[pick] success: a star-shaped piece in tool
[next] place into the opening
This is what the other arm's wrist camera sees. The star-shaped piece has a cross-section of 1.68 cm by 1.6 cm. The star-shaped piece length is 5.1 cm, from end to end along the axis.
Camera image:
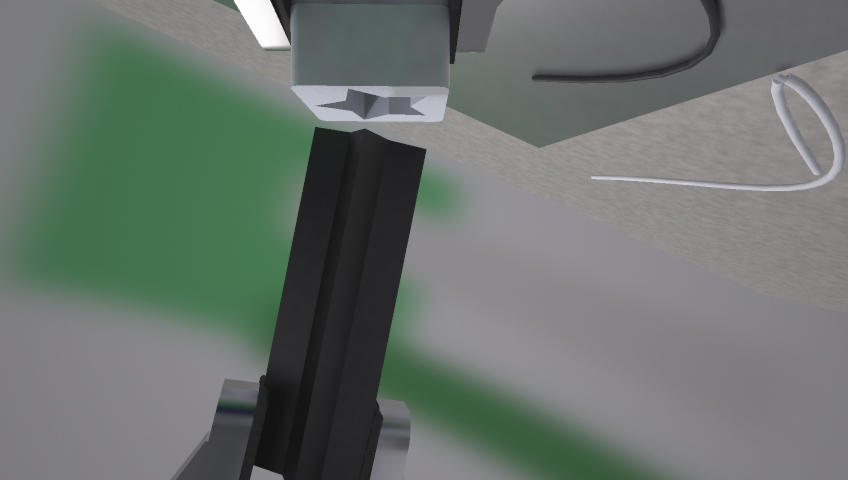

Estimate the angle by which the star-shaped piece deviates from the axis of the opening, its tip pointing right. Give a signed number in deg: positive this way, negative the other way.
11
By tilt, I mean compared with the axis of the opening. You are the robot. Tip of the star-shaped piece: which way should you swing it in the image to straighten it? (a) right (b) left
b
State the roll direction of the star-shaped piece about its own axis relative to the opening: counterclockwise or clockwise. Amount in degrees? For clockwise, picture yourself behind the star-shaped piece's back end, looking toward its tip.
clockwise, 17 degrees
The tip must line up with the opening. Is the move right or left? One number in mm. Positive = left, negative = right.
-0.5
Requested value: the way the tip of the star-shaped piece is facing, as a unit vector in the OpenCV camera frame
[0.20, -0.98, -0.01]
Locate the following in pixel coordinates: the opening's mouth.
(376, 106)
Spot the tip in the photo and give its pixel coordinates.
(373, 141)
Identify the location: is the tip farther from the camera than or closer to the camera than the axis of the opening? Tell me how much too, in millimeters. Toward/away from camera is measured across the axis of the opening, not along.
closer, 12.3 mm
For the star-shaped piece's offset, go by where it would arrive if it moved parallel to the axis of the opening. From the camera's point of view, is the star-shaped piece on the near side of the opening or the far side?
The near side.
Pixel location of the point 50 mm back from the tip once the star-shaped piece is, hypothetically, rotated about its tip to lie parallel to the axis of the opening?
(372, 463)
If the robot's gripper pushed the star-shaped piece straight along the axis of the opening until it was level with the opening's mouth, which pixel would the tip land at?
(373, 85)
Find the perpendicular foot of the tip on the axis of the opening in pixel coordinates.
(376, 154)
